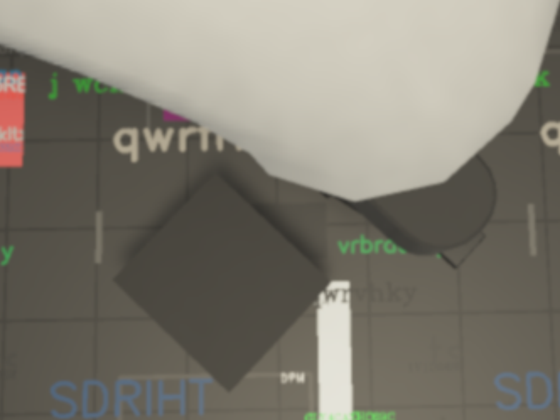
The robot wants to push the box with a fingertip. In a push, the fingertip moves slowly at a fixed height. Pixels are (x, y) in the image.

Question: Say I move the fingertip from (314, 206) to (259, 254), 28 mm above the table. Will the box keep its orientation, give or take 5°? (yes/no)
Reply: yes
